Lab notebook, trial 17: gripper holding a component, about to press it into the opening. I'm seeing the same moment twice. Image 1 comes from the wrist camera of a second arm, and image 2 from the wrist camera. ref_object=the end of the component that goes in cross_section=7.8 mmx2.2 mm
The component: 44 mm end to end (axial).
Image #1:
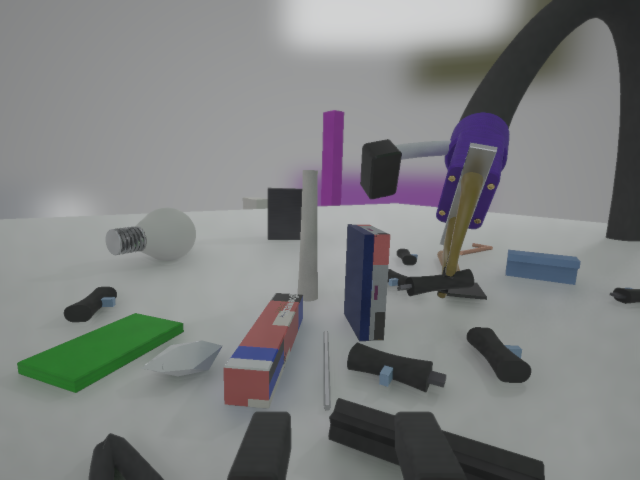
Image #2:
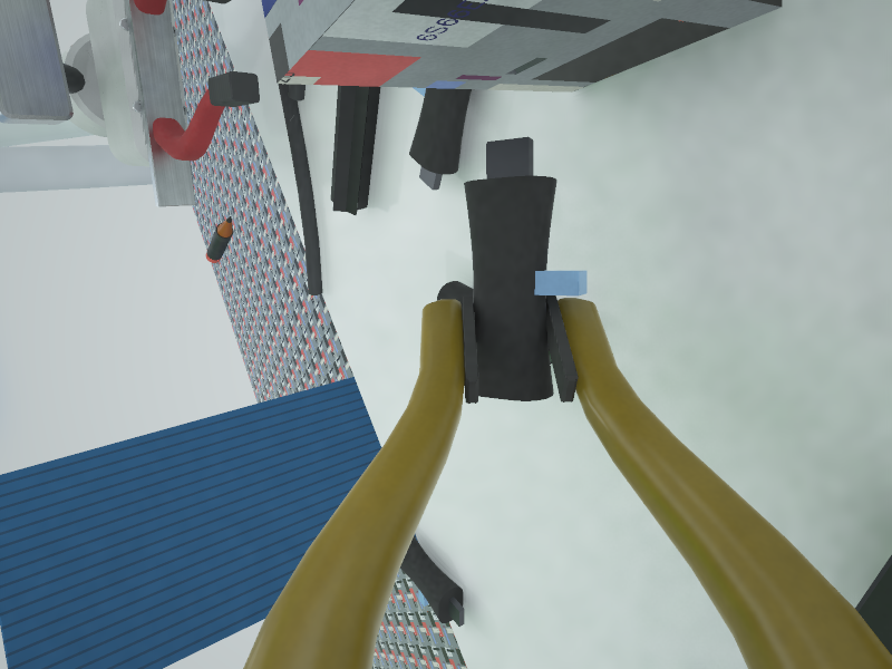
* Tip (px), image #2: [509, 140]
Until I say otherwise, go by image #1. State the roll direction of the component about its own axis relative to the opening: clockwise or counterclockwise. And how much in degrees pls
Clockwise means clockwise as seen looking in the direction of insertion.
Clockwise, 29 degrees
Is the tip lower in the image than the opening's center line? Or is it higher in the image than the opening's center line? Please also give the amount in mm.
Higher, 2.9 mm
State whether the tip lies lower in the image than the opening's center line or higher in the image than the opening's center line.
Higher
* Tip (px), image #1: [398, 288]
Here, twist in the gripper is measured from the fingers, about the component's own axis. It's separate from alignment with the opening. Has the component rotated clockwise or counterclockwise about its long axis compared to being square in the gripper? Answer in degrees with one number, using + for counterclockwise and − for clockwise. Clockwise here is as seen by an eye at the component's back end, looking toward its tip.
28
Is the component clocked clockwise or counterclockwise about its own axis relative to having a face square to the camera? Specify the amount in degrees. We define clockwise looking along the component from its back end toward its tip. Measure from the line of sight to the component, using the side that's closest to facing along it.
Can't tell exactly from this view: probably between 18 degrees clockwise and 19 degrees counterclockwise. I'd look again from closer, or from another side.
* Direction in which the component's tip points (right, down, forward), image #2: [-0.01, -0.99, -0.14]
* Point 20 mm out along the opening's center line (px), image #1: [410, 292]
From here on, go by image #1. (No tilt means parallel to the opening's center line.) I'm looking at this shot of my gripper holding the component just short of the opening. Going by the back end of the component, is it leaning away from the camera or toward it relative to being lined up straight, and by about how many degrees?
Toward the camera, 4°
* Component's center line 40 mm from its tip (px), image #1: [460, 279]
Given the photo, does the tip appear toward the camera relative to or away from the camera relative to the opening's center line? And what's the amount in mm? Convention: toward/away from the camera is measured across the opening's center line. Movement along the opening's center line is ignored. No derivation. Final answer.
Toward, 3.1 mm
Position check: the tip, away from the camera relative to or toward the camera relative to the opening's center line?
Toward
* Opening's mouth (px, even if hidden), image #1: [379, 293]
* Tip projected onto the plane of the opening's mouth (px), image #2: [501, 69]
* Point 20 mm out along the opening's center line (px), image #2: [539, 187]
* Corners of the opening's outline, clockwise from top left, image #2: [505, 73], [537, 57], [548, 58], [516, 74]
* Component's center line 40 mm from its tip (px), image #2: [508, 368]
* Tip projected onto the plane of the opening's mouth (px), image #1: [380, 288]
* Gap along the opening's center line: 11.5 mm
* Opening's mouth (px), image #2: [526, 66]
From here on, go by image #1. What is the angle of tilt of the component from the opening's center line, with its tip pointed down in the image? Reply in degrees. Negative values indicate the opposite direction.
6
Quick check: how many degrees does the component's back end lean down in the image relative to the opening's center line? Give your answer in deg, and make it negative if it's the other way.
-6
